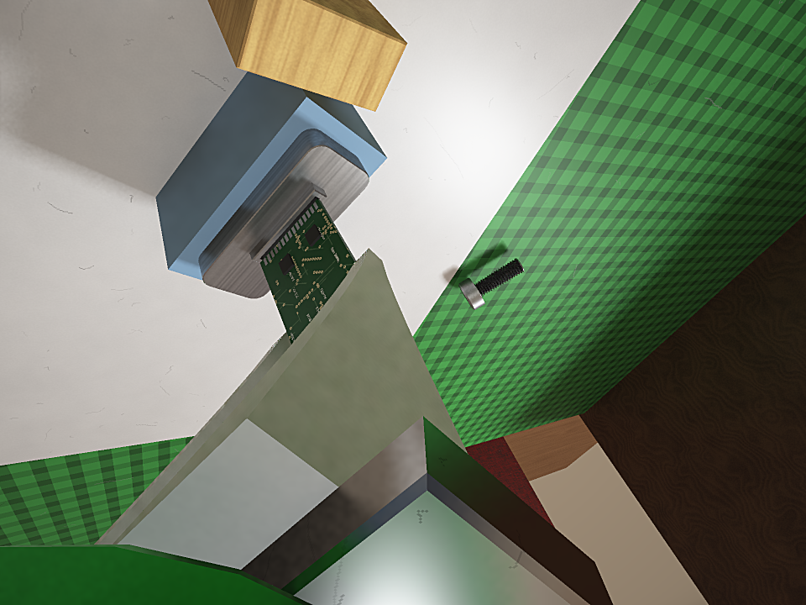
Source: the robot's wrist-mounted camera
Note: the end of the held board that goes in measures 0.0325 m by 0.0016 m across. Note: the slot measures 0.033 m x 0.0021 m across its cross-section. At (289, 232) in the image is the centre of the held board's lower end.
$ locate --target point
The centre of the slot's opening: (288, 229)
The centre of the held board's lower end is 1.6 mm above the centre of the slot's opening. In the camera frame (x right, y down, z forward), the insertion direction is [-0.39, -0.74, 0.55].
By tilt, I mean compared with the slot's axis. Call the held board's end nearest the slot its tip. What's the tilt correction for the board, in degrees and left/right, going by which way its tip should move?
3° right
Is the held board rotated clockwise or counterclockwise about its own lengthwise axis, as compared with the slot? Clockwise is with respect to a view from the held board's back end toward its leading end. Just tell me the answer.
Clockwise
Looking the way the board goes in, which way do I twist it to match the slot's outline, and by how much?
Counterclockwise, 4°
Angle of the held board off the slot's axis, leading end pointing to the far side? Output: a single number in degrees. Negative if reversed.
+5
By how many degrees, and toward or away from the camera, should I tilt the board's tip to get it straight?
5 degrees, toward the camera.
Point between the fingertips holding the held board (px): (326, 302)
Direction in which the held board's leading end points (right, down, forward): [-0.42, -0.66, 0.62]
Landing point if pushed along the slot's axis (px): (288, 229)
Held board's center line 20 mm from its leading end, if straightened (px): (305, 271)
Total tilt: 6°
